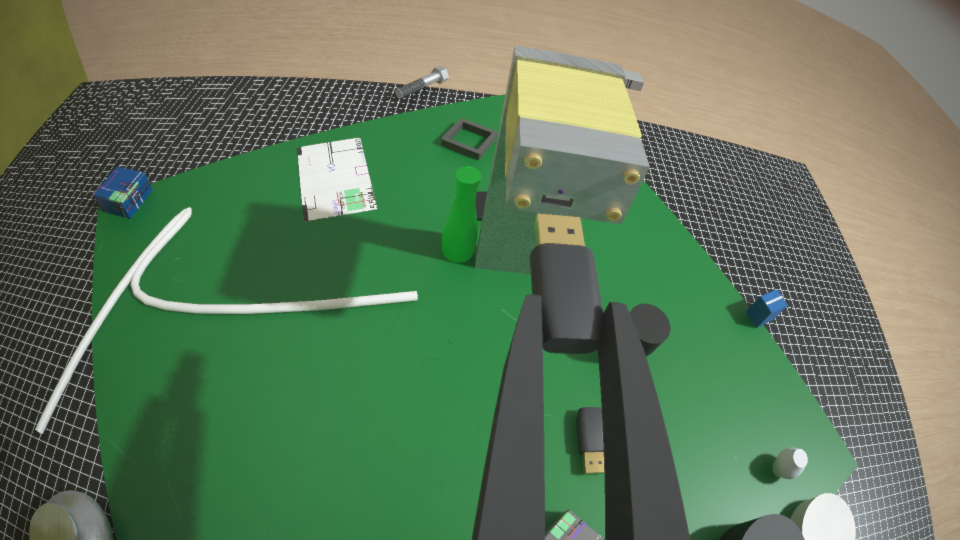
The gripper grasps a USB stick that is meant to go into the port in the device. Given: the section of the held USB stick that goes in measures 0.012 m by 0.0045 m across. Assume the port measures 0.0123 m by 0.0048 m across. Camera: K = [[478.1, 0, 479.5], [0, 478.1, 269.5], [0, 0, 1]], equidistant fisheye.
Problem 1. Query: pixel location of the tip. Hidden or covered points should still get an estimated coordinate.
(557, 220)
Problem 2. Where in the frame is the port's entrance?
(557, 201)
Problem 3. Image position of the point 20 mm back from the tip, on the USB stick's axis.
(564, 280)
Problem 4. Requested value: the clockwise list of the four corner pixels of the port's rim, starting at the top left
(542, 194), (574, 198), (571, 207), (540, 203)
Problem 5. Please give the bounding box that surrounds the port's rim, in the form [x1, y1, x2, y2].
[540, 194, 574, 207]
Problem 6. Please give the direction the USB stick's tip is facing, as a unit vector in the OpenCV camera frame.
[0.01, -0.80, 0.60]
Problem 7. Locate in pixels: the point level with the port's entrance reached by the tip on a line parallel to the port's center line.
(549, 131)
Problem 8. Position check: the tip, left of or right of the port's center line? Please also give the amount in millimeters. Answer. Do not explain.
1 mm left
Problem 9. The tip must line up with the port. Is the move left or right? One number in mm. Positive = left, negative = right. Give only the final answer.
-1
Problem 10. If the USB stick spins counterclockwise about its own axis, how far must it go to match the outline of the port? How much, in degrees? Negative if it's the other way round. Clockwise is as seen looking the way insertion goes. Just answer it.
-1
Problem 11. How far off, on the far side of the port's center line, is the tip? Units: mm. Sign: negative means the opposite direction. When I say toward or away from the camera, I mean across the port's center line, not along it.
-33
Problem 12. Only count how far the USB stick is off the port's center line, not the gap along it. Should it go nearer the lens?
No
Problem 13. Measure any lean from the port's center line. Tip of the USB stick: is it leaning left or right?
Left.
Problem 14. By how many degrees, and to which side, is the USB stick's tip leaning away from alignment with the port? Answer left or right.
2 degrees, left
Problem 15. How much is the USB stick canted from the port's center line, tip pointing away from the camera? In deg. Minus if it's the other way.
-1
